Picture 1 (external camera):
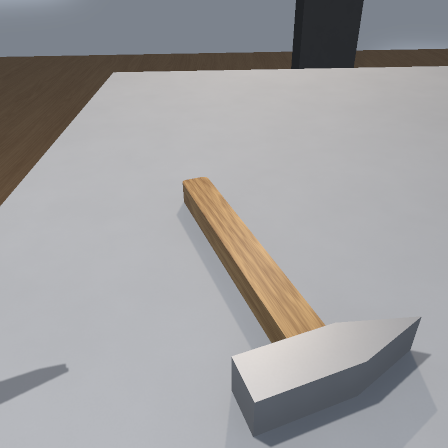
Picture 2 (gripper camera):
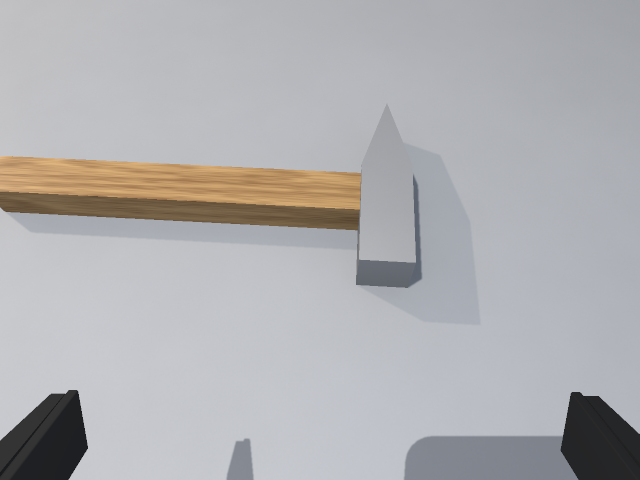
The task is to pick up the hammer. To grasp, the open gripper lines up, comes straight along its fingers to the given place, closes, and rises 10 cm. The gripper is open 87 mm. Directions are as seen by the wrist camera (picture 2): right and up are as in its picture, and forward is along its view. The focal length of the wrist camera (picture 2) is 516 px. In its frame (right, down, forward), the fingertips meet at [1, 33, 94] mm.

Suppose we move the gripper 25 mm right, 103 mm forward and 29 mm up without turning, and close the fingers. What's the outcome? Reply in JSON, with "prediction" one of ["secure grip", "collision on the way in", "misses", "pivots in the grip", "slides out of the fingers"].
{"prediction": "secure grip"}
